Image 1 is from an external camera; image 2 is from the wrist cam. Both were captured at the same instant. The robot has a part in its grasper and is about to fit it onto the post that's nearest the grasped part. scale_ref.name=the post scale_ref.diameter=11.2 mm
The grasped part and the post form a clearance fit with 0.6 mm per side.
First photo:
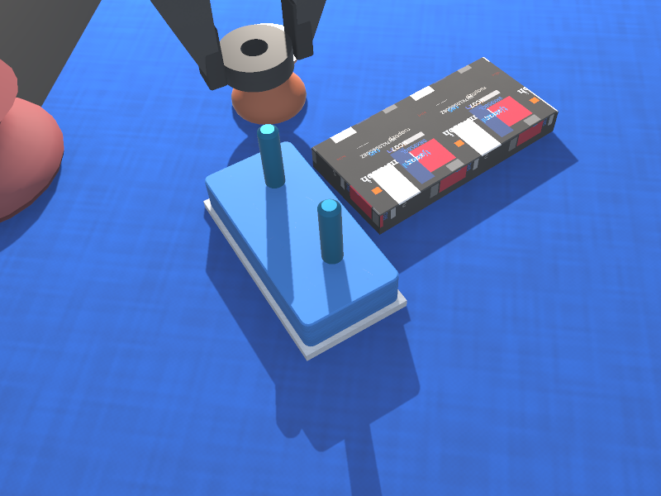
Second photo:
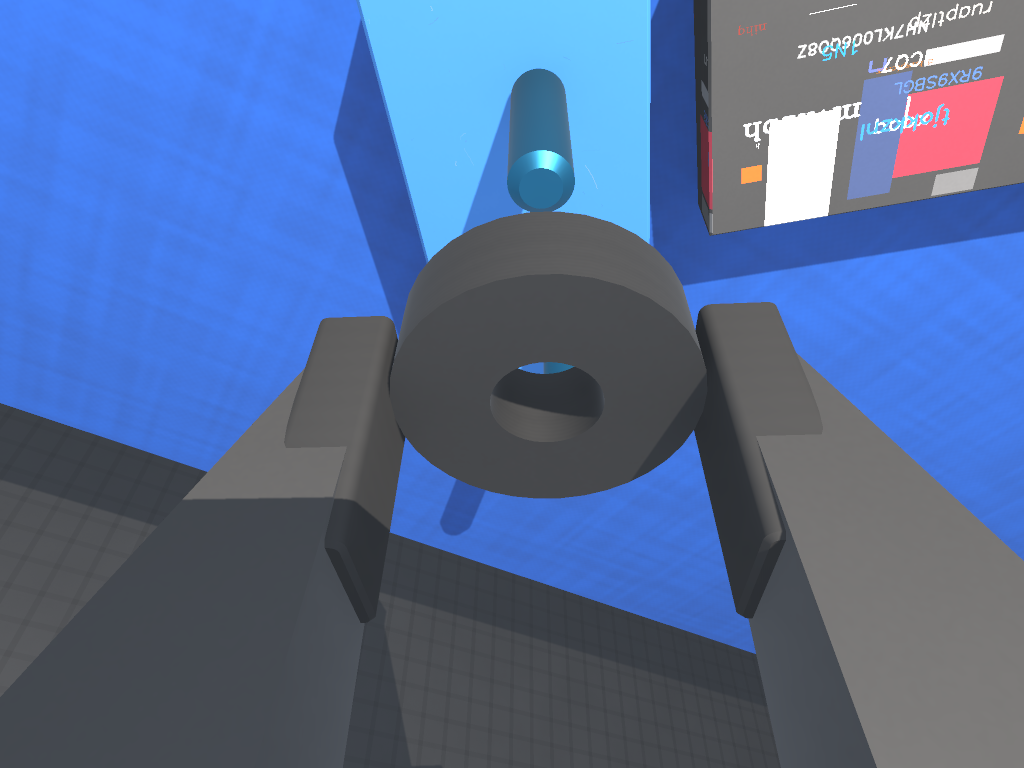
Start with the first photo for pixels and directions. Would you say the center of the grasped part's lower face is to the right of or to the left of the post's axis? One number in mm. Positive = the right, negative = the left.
0
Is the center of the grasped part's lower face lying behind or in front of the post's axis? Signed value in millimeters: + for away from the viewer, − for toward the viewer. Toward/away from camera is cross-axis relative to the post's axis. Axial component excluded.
0
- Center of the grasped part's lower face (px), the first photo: [257, 68]
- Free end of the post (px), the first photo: [267, 129]
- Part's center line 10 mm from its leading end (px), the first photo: [254, 50]
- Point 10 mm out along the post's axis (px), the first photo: [265, 114]
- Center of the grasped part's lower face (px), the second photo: [545, 336]
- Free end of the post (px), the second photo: [541, 188]
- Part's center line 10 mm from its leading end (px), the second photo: [546, 394]
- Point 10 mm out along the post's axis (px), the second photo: [542, 220]
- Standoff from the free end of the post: 38 mm
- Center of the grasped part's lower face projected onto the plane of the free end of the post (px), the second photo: [540, 185]
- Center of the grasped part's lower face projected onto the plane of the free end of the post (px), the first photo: [266, 128]
